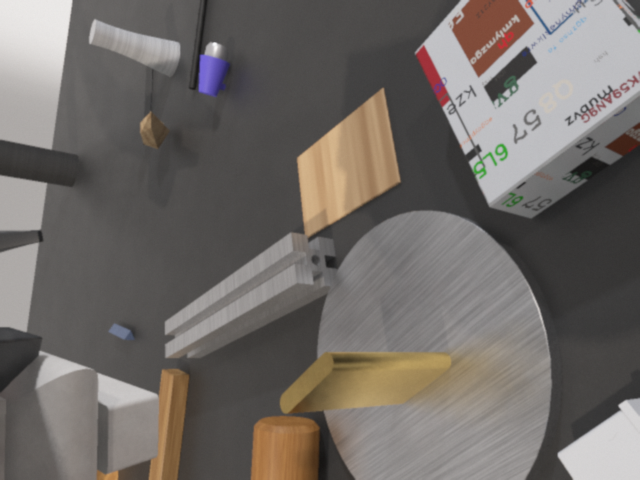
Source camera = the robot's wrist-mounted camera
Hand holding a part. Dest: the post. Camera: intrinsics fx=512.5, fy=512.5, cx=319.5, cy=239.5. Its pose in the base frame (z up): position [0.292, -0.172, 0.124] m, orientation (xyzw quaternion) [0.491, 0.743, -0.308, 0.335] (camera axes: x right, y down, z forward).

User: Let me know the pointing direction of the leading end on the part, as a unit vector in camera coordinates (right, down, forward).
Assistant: [0.65, 0.02, 0.76]

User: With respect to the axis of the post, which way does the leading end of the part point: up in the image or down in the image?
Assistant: up

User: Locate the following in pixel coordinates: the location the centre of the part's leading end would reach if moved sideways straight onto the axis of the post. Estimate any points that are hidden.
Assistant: (123, 392)

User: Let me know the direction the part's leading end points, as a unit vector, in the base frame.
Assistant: [-0.02, -0.26, -0.97]

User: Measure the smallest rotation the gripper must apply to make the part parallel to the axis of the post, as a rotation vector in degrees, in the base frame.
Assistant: [15, -1, 0]

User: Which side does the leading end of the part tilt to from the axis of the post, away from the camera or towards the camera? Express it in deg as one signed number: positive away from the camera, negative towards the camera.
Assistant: 11.6

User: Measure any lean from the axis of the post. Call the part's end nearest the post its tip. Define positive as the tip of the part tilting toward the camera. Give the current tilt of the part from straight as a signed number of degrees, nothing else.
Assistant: -11.6

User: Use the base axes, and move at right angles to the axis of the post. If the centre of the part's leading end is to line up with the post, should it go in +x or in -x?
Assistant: -x

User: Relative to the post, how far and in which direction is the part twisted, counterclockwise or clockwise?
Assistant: It's twisted 39.9° clockwise.

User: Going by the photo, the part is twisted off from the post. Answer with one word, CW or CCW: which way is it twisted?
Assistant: CW

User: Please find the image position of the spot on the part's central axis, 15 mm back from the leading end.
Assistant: (36, 426)

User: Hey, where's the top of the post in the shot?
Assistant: (305, 384)

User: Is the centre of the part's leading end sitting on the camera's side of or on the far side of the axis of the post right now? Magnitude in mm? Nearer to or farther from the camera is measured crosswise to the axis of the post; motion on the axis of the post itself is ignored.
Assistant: far side, 4.9 mm

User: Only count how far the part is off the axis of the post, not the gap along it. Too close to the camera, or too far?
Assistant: Too far.

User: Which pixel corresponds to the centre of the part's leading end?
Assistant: (115, 407)

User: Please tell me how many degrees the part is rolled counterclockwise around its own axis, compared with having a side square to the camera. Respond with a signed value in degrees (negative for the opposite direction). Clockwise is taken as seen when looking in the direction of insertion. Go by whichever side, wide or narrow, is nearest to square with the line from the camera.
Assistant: -18.7

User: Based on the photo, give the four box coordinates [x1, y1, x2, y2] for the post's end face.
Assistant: [278, 348, 335, 416]

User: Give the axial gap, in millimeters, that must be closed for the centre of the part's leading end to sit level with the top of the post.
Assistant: 44.0 mm

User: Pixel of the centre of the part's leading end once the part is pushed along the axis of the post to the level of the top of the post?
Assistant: (294, 396)

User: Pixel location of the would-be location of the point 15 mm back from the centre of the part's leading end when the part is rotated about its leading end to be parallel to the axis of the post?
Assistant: (32, 412)

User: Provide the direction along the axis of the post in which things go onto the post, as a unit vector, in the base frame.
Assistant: [0.00, 0.00, -1.00]

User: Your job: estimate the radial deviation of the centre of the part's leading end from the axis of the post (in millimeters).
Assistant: 5.7 mm
